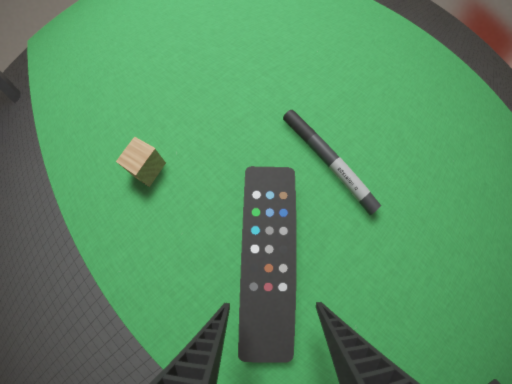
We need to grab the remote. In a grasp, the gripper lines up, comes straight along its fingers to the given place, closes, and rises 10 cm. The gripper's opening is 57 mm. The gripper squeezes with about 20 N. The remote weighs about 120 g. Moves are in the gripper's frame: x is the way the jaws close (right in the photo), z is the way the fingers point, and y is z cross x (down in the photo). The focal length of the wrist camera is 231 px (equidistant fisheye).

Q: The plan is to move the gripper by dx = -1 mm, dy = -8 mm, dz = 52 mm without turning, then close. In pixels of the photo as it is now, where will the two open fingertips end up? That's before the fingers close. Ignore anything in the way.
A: [235, 264] and [302, 264]

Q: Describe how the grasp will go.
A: It's held firmly, and lifts cleanly.
